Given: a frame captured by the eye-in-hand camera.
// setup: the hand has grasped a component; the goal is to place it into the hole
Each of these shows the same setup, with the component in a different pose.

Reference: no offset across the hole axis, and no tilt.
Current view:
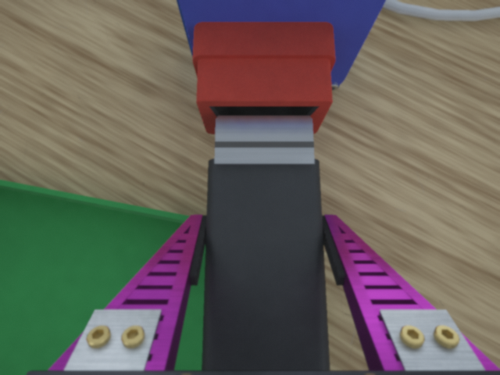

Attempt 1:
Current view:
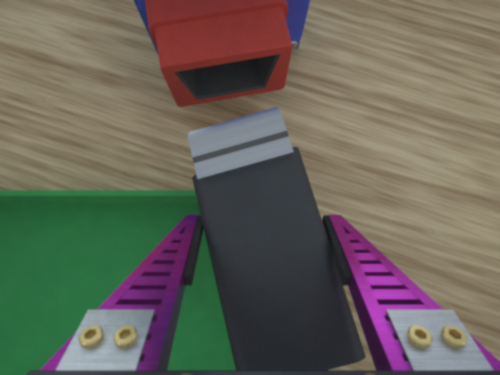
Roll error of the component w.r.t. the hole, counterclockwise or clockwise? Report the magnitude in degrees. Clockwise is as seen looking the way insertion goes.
counterclockwise, 5 degrees
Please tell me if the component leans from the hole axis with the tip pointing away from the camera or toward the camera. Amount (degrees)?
away, 1 degree
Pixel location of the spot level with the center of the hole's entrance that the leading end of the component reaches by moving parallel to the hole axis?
(227, 83)
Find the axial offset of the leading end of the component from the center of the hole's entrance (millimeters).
20.8 mm

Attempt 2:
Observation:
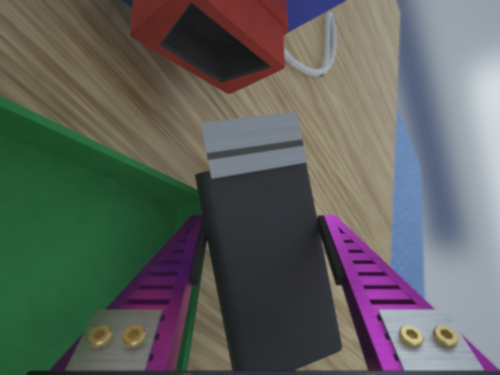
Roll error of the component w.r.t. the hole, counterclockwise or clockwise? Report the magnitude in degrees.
counterclockwise, 33 degrees
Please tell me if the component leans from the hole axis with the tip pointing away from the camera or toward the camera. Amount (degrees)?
toward, 13 degrees
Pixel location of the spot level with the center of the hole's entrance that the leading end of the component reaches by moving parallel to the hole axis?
(242, 70)
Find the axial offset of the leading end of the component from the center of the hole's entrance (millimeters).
22.7 mm

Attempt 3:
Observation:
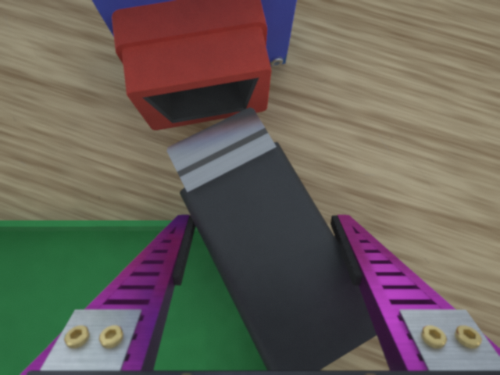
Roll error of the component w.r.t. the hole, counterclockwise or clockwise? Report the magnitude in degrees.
0 degrees
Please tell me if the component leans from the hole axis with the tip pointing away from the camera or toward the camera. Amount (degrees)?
away, 2 degrees
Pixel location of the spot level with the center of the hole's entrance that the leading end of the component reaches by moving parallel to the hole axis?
(208, 115)
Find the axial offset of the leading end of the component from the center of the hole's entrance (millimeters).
9.5 mm

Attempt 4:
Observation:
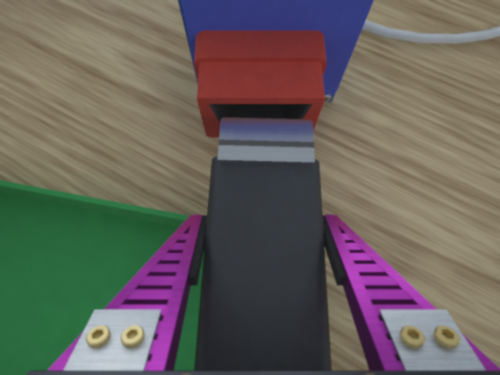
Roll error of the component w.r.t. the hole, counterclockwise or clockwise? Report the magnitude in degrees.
0 degrees
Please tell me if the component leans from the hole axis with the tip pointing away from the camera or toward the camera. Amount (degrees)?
away, 2 degrees
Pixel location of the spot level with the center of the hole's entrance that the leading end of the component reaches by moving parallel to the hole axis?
(265, 119)
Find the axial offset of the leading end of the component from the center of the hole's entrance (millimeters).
5.2 mm

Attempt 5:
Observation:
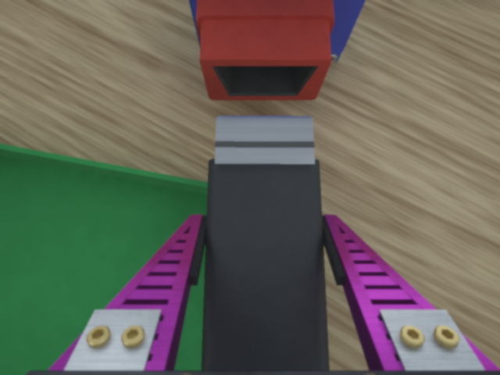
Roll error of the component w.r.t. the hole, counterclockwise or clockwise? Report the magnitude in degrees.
0 degrees
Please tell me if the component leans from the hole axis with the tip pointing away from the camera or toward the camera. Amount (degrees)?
0 degrees
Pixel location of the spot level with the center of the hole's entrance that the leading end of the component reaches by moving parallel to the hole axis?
(262, 82)
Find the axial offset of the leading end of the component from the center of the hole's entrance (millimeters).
19.5 mm

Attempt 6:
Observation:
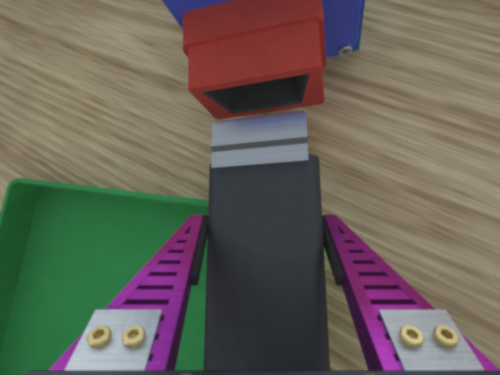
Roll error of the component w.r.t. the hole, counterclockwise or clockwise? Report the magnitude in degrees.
0 degrees
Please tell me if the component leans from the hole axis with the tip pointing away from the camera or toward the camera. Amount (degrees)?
away, 2 degrees
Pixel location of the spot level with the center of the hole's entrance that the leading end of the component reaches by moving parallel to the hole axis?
(261, 100)
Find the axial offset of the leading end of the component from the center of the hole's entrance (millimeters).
10.9 mm

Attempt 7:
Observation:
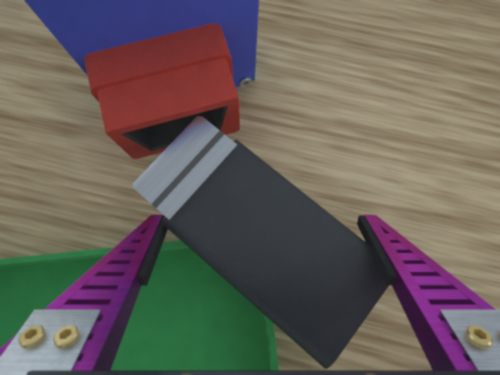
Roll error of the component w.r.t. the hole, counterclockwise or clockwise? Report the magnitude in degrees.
counterclockwise, 1 degree
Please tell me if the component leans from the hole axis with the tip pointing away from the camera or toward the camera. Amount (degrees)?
away, 5 degrees
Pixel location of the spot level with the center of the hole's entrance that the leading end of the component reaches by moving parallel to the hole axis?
(165, 134)
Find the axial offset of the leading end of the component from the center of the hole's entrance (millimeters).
9.8 mm
